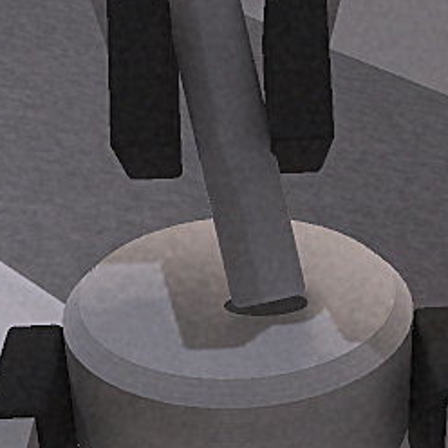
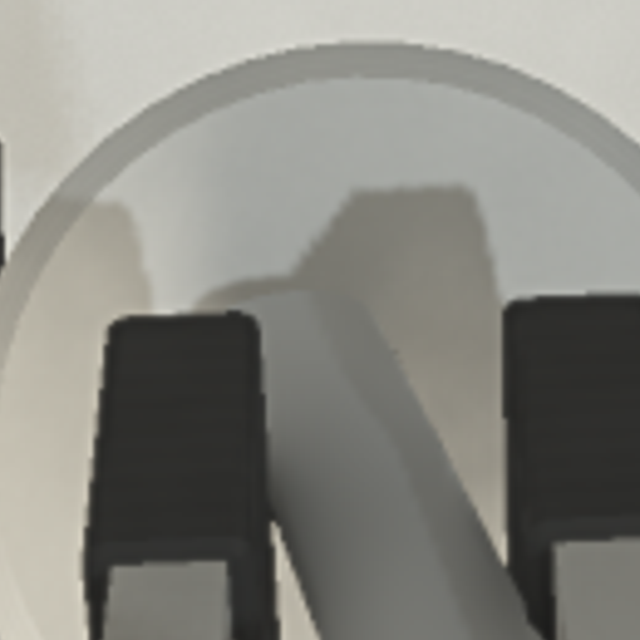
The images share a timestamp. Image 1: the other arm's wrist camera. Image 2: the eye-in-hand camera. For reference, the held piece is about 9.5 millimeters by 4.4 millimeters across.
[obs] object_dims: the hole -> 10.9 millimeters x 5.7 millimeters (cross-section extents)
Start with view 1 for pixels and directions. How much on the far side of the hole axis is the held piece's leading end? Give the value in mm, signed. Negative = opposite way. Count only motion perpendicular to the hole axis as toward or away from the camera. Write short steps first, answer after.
Leading end at (270, 300), hole at (266, 303)
Gap along the axis ≈ 2.0 mm
Pushed straight in, it lands at (270, 313)
Its miss has a component of 9.9 px to the near side
Scale that way ≈ 4.1 px/mm
Offset = 9.9 / 4.1 = 2.4 mm
=> -2.4
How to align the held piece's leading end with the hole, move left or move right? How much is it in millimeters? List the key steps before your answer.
Leading end at (270, 300), hole at (266, 303)
Gap along the axis ≈ 2.0 mm
Pushed straight in, it lands at (270, 313)
Its miss has a component of 4.2 px right
Scale that way ≈ 7.81 px/mm
Offset = 4.2 / 7.81 = 0.5 mm
=> 0.5 mm left
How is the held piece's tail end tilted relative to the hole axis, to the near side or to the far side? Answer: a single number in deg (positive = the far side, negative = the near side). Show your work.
If it were straight, the held piece would be seen about 59° from end-on
It's seen about 84° from end-on
Its tail end leans 84 - 59 = 25° to the far side, so its leading end points to the near side
=> 25
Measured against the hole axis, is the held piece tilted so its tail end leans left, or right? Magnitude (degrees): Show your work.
Leading end at (270, 300)
30 mm back along its center line: (217, 68)
If it were straight, that would be at (263, 74)
The difference has a component of 48.3 px left
At about 8.32 px/mm, that's 48.3 / 8.32 = 5.8 mm
Its tail end leans asin(5.8 / 30) = 11° that way, so its leading end points right
=> 11° left
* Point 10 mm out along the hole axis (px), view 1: (264, 235)
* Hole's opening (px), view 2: (301, 368)
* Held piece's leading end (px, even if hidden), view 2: (289, 323)
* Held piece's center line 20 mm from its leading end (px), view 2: (358, 477)
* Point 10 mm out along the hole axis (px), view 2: (295, 363)
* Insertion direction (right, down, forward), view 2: [-0.05, 0.13, 0.99]
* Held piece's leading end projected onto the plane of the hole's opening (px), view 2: (291, 325)
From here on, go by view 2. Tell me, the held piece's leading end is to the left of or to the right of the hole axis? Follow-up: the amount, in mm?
0.6 mm left
